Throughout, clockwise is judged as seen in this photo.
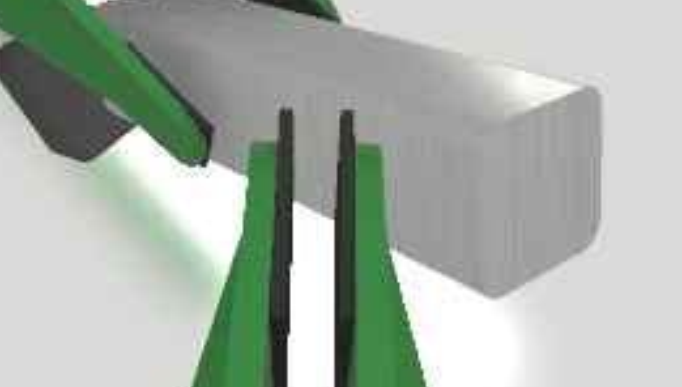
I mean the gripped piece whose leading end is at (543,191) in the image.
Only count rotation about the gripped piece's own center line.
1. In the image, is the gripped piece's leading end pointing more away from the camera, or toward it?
Toward
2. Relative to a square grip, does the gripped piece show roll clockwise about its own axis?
Yes
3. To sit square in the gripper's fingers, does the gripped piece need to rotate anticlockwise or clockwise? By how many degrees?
22° anticlockwise
